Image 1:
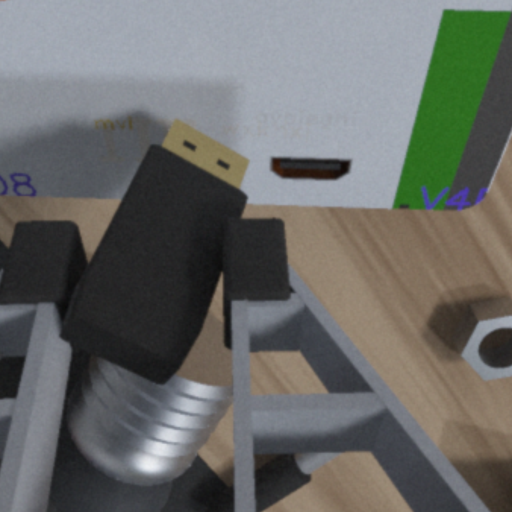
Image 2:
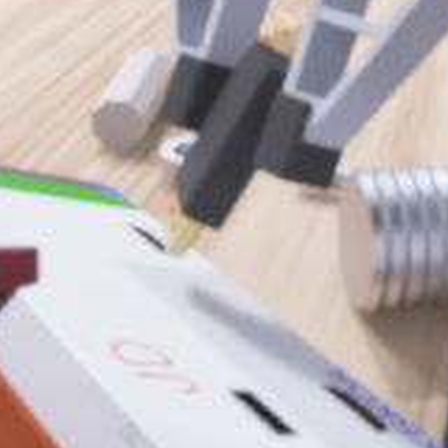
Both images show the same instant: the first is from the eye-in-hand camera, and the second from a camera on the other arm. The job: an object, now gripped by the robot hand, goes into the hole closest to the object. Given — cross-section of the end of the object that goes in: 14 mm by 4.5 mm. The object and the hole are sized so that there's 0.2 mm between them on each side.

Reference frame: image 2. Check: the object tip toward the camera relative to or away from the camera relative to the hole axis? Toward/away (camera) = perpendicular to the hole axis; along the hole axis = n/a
toward
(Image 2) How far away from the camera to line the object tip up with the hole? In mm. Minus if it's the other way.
20.6
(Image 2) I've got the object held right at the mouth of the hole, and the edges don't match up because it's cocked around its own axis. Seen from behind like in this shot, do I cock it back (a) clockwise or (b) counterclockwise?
b
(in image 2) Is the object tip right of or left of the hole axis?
right
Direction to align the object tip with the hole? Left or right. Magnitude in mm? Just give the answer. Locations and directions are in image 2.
left, 4.0 mm
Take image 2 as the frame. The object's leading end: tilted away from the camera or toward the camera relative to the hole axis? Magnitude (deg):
away, 9°
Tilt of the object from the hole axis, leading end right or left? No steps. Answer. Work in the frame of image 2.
left
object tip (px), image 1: (208, 146)
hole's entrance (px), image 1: (310, 168)
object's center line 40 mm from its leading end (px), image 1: (122, 344)
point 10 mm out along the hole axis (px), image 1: (311, 207)
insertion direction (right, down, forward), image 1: [0.04, -0.78, 0.63]
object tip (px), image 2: (172, 240)
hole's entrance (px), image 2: (151, 239)
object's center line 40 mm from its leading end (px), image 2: (276, 67)
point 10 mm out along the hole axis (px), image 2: (168, 198)
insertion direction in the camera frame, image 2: [-0.34, 0.91, 0.23]
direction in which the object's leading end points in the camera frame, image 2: [-0.44, 0.81, 0.38]
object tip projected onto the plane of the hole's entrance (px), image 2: (158, 274)
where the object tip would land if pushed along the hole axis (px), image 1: (211, 118)
